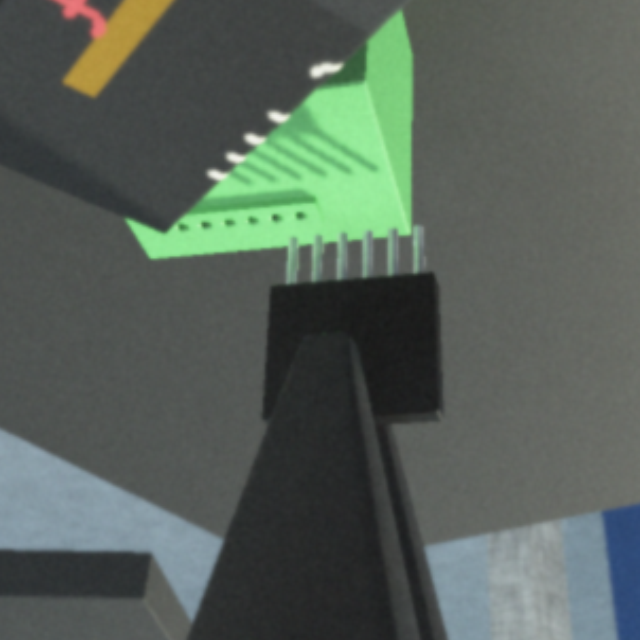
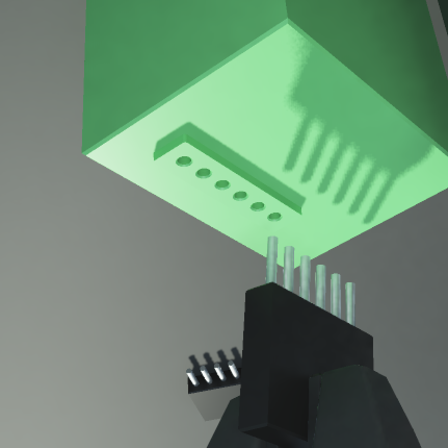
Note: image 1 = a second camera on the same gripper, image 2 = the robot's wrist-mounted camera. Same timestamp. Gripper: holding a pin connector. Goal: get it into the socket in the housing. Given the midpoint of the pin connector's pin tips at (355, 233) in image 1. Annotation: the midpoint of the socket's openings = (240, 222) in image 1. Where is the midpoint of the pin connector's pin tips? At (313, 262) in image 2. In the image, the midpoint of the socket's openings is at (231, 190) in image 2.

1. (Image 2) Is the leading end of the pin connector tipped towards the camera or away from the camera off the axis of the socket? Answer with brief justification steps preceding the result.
If it were straight, the pin connector would be seen about 58° from end-on
It's seen about 64° from end-on
Its rear end leans 64 - 58 = 6° away from the camera, so its leading end points towards the camera
=> towards
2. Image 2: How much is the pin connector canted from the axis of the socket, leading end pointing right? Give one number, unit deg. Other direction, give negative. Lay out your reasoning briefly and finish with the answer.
Leading end at (313, 262)
10 mm back along its center line: (312, 330)
If it were straight, that would be at (322, 326)
The difference has a component of 10.3 px left
At about 7.58 px/mm, that's 10.3 / 7.58 = 1.4 mm
Its rear end leans asin(1.4 / 10) = 8° that way, so its leading end points right
=> 8
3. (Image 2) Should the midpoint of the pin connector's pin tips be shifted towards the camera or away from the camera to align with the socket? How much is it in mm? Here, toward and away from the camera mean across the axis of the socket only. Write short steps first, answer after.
Image 2: leading end at (313, 262), socket at (231, 190)
Image 1: leading end at (355, 233), socket at (240, 222)
Let g be the gap along the axis, d the offset away from image 2's camera, and s the offset to the right in image 2
s ≈ 9.6 mm
In image 2 it looks 10.8 mm out along the axis: 0.81 g + 0.59 d - 0.03 s = 10.8
In image 1 it looks 15.6 mm across the axis (right is positive): 0.97 d + 0.24 s = 15.6
Solving: g = 3.7 mm, d = 13.7 mm
=> 13.7 mm towards
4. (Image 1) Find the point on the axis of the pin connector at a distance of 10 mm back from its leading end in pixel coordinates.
(354, 301)
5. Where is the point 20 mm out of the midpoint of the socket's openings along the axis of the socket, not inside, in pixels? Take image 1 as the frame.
(222, 347)
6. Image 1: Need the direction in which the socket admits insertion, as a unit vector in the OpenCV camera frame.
[0.03, -0.74, 0.67]
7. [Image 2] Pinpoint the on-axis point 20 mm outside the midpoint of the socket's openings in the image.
(243, 329)
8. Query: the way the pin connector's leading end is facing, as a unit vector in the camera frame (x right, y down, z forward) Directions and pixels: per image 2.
[0.00, -0.84, 0.54]
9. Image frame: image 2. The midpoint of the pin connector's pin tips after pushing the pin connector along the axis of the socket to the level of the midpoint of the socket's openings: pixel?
(310, 240)
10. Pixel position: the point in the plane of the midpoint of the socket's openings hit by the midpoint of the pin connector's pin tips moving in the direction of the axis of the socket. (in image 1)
(356, 211)
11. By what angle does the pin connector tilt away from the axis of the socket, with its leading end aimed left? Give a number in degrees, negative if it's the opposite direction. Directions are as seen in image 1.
3
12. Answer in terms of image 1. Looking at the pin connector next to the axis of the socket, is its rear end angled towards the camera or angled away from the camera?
away
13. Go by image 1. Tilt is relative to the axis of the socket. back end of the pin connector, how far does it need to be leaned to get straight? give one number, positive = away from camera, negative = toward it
-9°
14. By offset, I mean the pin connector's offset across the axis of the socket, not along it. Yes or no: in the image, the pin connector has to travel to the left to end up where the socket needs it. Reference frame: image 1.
Yes
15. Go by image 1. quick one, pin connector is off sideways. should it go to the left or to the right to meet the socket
to the left
